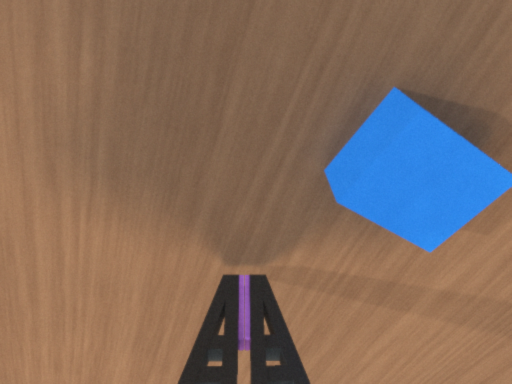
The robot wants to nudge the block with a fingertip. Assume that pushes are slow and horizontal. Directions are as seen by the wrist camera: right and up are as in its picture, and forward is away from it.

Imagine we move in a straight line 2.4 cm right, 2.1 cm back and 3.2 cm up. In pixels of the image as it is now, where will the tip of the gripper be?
[350, 161]

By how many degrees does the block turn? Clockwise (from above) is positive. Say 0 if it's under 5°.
28

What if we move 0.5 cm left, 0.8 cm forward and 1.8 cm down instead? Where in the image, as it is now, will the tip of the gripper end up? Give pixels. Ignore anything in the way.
[229, 332]

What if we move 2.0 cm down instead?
[244, 350]
